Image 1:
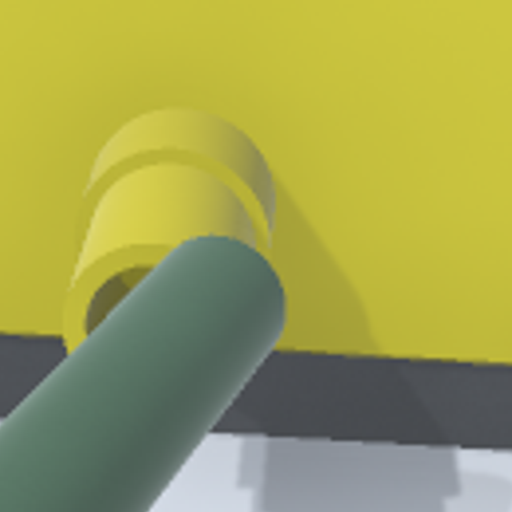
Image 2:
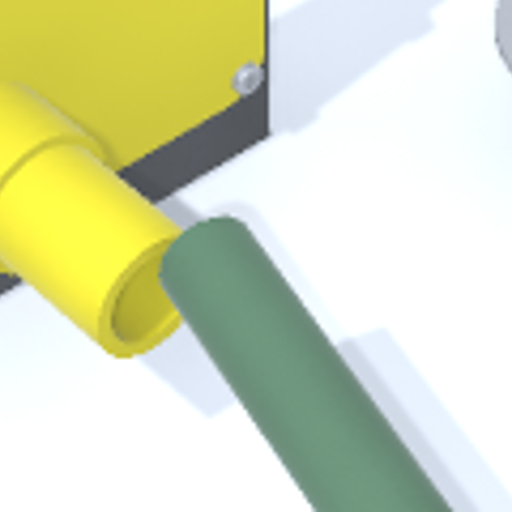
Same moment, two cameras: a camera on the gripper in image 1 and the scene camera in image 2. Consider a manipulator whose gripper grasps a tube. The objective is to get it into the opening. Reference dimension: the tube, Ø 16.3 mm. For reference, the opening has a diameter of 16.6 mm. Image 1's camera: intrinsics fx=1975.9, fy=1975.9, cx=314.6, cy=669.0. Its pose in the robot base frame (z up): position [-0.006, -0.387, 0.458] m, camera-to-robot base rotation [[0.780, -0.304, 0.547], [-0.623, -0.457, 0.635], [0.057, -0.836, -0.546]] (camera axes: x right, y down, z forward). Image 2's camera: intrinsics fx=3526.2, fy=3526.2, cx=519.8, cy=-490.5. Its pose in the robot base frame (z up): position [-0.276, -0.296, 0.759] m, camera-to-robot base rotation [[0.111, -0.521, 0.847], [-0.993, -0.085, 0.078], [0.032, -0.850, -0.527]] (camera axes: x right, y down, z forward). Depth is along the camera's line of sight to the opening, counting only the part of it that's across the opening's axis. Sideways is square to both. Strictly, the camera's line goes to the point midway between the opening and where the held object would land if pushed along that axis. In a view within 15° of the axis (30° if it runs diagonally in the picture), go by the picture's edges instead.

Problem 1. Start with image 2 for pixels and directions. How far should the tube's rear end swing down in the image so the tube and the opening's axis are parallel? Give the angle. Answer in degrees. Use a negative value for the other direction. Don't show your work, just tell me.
-11
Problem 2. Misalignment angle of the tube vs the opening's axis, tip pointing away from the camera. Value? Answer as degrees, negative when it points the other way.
8
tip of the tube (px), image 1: (219, 302)
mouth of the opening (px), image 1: (153, 330)
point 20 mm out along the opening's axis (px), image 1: (137, 402)
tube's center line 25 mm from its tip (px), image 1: (149, 383)
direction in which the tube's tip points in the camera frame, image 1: [0.26, -0.50, 0.82]
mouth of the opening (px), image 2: (152, 297)
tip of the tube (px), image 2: (206, 258)
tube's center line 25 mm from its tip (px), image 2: (277, 359)
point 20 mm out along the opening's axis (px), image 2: (234, 366)
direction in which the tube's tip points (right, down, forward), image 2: [-0.50, -0.46, 0.74]
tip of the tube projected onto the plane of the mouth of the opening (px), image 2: (192, 247)
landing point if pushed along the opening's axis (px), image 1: (221, 291)
